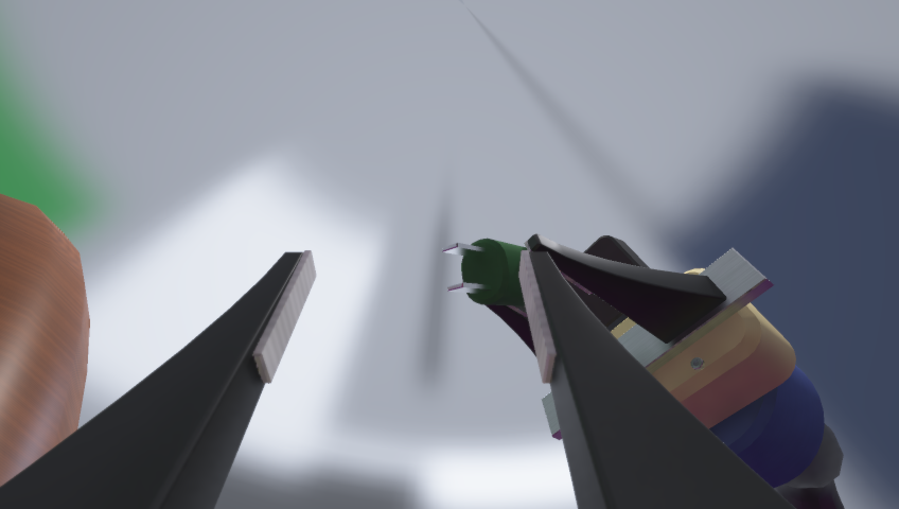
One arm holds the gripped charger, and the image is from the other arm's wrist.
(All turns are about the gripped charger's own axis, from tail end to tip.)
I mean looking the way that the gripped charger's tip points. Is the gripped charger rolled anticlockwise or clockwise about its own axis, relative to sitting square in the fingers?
Anticlockwise

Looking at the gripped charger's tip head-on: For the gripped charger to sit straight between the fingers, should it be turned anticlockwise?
Yes
